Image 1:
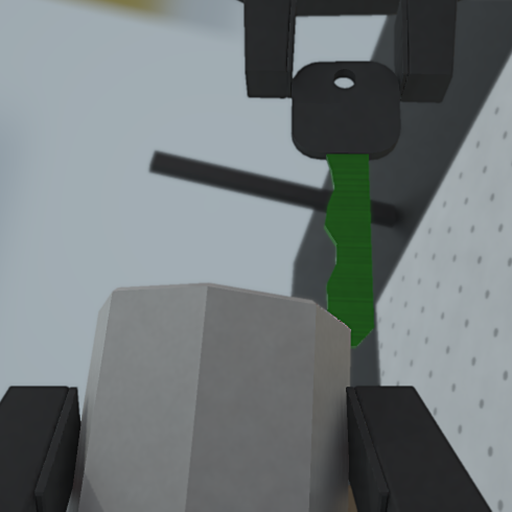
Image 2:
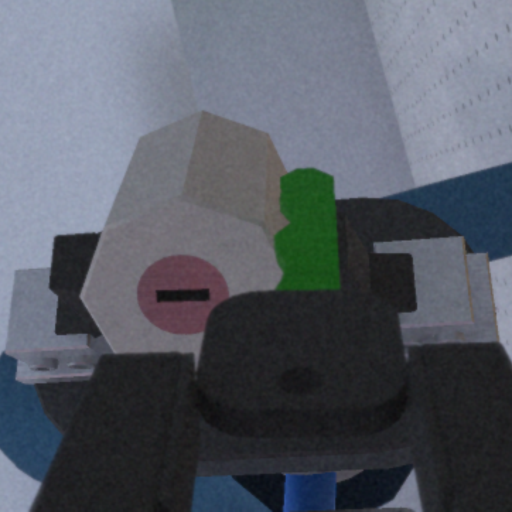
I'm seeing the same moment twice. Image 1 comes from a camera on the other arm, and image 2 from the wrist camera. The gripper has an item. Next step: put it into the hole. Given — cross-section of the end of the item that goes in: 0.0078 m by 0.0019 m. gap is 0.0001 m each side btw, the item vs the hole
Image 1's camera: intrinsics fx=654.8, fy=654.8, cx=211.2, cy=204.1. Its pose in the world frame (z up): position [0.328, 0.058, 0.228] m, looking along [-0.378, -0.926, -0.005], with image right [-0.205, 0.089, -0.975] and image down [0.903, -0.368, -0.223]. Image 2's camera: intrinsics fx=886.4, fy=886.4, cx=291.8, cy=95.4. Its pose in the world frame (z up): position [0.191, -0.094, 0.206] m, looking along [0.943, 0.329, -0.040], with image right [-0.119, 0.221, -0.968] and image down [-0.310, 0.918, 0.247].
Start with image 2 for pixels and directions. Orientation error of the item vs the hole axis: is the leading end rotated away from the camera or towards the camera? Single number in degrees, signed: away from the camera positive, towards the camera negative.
1
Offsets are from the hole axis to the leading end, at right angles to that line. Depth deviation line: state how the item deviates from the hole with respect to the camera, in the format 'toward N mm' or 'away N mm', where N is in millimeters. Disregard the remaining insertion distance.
toward 21.9 mm
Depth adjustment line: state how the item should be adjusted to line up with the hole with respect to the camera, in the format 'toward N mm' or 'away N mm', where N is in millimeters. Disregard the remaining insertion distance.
away 21.9 mm
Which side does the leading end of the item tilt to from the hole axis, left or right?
right
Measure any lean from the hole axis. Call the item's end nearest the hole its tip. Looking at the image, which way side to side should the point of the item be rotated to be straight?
Left
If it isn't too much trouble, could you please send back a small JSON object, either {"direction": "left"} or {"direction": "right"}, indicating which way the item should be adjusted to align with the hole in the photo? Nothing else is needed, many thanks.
{"direction": "left"}
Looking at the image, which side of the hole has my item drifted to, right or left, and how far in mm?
Right, 16.1 mm
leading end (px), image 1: (348, 346)
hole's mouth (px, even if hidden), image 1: (215, 315)
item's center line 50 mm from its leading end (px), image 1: (343, 75)
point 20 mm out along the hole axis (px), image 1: (228, 176)
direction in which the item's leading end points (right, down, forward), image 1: [-0.07, 0.92, -0.39]
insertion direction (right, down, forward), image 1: [-0.09, 0.92, -0.38]
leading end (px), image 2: (305, 174)
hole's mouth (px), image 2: (183, 295)
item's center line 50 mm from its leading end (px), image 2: (301, 406)
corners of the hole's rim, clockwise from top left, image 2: (155, 290), (209, 288), (210, 300), (156, 302)
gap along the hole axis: 1.0 mm
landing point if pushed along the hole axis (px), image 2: (305, 171)
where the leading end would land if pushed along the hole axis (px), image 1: (348, 353)
